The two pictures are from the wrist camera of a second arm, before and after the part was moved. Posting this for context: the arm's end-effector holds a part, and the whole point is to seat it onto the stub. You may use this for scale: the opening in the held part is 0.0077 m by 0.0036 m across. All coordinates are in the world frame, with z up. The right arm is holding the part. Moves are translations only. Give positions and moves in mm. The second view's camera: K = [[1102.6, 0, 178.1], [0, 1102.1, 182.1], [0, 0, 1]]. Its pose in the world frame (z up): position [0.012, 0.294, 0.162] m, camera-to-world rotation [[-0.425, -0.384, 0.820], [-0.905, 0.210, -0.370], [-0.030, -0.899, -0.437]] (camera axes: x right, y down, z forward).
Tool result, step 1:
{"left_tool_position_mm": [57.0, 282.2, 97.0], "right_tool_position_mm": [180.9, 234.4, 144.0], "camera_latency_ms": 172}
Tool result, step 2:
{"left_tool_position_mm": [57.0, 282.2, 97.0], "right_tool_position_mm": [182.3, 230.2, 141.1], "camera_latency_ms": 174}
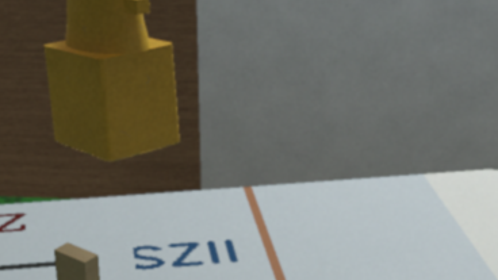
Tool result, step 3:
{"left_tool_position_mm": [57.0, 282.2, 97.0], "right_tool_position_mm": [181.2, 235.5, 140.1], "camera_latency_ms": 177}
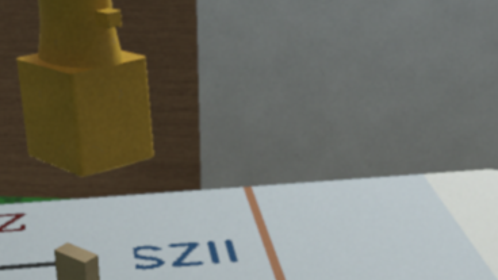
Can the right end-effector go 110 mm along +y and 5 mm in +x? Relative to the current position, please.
[5.0, 110.0, 0.0]
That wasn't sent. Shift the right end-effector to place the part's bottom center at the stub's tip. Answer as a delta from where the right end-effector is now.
[-4.2, 5.3, -15.2]
